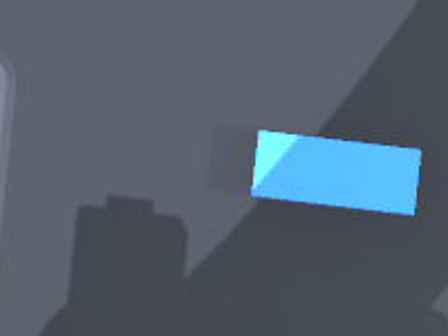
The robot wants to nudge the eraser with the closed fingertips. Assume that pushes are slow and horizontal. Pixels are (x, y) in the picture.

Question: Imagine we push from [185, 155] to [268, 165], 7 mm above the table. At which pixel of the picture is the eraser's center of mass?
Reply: [335, 173]

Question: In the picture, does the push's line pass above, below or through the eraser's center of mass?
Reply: Through it

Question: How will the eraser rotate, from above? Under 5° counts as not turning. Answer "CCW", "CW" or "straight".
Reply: straight
